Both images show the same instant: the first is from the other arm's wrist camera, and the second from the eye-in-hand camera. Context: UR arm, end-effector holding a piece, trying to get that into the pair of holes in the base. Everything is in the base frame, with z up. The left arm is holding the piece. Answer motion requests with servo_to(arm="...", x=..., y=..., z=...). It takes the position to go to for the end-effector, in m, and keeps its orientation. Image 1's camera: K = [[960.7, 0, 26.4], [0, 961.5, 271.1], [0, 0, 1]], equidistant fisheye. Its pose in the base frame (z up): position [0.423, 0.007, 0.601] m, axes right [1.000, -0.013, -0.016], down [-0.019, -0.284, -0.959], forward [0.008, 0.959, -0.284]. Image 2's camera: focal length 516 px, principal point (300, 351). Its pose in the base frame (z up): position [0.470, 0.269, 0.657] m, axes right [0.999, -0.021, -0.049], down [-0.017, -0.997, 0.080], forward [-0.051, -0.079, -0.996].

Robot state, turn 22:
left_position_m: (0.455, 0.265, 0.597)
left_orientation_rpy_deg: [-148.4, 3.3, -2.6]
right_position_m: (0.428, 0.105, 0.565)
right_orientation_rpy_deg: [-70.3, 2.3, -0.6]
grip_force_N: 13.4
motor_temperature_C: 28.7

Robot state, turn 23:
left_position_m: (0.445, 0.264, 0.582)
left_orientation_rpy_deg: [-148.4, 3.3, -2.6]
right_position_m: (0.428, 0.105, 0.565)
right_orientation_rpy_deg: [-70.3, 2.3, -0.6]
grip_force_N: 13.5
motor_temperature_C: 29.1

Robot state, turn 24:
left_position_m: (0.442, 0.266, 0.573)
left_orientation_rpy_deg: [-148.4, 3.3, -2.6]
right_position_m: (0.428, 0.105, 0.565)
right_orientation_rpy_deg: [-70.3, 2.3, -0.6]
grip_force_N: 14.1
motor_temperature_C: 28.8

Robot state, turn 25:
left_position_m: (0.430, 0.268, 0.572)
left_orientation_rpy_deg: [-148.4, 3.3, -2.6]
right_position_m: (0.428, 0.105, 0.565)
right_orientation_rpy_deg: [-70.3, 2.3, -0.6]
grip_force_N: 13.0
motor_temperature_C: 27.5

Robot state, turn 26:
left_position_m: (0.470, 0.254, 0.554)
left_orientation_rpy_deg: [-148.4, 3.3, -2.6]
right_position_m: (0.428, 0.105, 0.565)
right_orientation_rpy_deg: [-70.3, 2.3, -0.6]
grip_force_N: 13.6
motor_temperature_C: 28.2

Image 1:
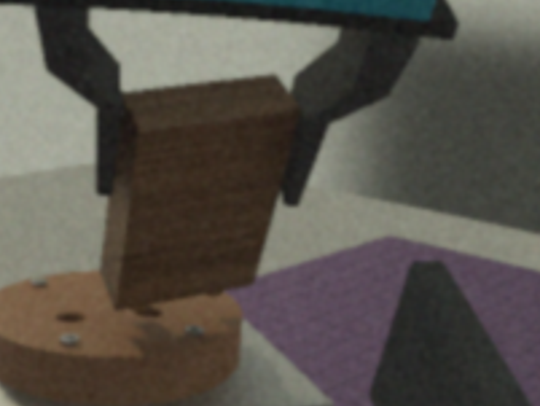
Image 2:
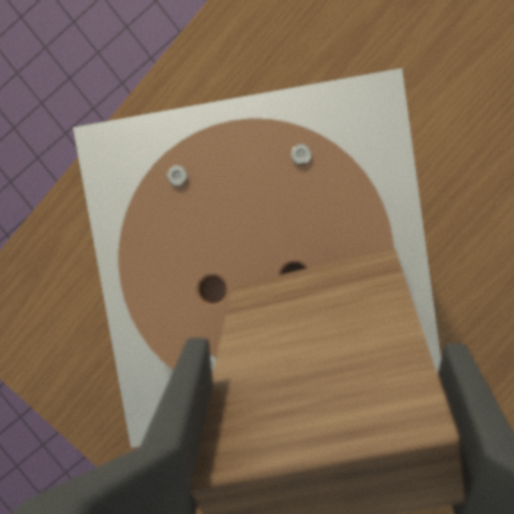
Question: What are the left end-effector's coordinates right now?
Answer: (0.470, 0.254, 0.554)
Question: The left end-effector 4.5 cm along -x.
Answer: servo_to(arm="left", x=0.425, y=0.254, z=0.554)
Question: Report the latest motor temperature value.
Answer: 28.2 C
